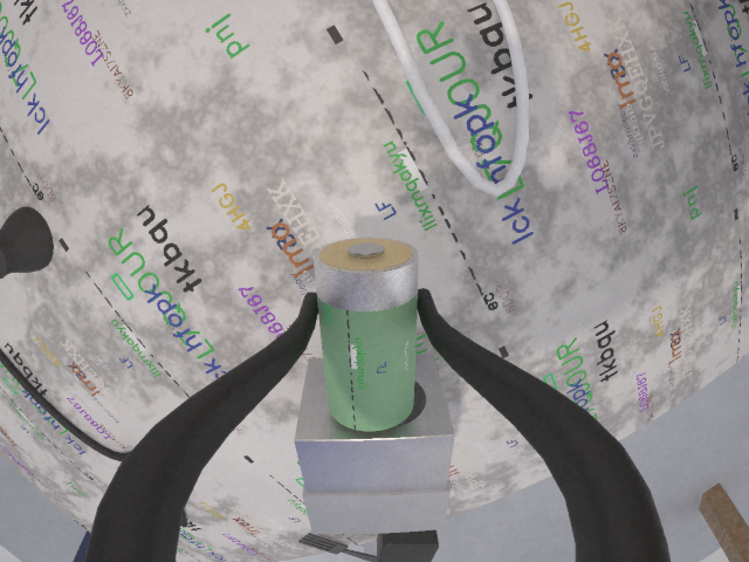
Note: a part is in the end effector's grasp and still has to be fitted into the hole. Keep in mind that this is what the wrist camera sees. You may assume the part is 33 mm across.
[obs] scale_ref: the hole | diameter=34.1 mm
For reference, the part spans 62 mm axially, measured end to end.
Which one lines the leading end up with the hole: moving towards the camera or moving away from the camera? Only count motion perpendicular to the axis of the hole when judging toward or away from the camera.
away

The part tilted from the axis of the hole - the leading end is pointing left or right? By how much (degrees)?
0 degrees

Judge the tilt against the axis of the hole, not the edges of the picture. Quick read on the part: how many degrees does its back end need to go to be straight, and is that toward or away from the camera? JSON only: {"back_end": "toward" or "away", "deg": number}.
{"back_end": "toward", "deg": 2}

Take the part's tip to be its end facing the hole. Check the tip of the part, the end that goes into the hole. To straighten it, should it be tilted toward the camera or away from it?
Away from it

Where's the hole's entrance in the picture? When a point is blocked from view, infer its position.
[383, 398]

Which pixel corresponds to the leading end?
[370, 402]

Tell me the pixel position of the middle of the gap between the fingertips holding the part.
[367, 296]

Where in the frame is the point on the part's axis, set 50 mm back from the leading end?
[366, 284]

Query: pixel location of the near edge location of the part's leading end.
[371, 432]

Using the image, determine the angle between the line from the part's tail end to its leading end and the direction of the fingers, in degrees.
89 degrees

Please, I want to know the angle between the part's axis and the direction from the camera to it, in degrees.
49 degrees

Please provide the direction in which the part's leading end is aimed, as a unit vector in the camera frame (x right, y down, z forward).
[0.02, 0.92, 0.40]

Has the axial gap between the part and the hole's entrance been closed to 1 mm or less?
yes

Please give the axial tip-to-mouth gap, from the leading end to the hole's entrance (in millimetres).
1 mm

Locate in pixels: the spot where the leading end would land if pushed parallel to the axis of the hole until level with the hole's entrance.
[371, 404]

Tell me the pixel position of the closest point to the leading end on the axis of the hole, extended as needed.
[383, 396]
